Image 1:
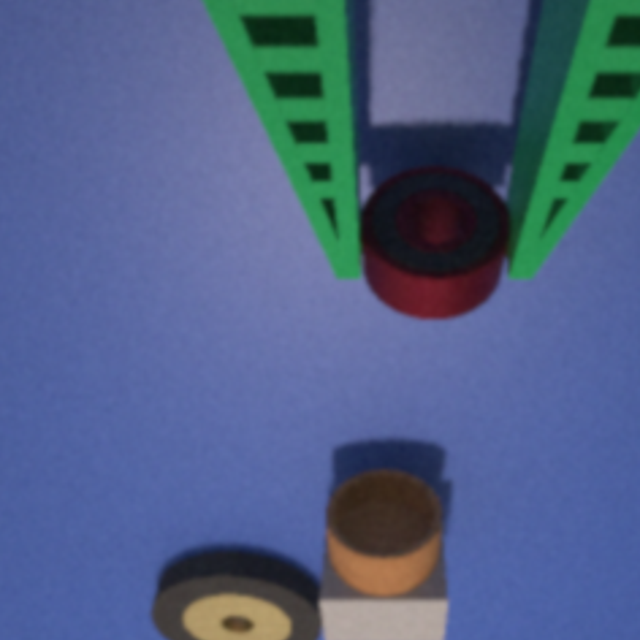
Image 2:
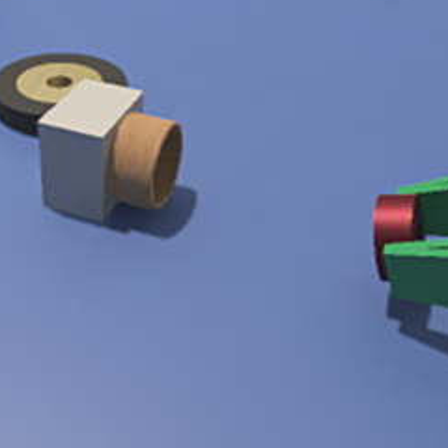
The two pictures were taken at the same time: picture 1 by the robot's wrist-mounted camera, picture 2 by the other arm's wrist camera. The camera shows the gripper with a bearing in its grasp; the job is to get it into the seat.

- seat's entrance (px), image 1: (384, 511)
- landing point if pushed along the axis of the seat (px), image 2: (158, 180)
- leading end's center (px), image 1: (432, 262)
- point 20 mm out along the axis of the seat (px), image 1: (383, 453)
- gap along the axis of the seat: 65.9 mm

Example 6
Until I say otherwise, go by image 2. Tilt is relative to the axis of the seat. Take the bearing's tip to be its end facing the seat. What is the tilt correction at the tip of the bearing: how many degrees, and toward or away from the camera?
11° toward the camera

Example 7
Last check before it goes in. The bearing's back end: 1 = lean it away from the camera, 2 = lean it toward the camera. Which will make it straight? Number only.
1

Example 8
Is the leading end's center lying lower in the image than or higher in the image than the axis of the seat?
lower

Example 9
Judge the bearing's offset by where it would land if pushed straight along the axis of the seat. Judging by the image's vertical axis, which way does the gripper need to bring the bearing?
Up

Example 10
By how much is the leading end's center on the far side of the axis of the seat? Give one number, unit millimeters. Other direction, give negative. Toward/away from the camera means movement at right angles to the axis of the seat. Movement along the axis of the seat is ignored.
-6.7

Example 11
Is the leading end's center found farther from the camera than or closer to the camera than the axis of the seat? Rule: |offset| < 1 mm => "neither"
closer
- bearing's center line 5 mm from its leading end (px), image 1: (434, 241)
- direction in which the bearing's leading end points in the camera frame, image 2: [-0.88, 0.05, 0.47]
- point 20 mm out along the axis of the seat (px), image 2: (229, 182)

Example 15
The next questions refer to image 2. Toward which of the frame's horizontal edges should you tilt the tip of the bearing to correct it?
Toward the top edge

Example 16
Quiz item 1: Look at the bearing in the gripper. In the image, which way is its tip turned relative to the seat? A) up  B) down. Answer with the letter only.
B
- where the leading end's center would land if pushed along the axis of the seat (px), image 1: (418, 511)
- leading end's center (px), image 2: (381, 237)
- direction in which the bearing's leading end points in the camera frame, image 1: [0.00, 0.40, 0.92]
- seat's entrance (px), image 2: (167, 166)
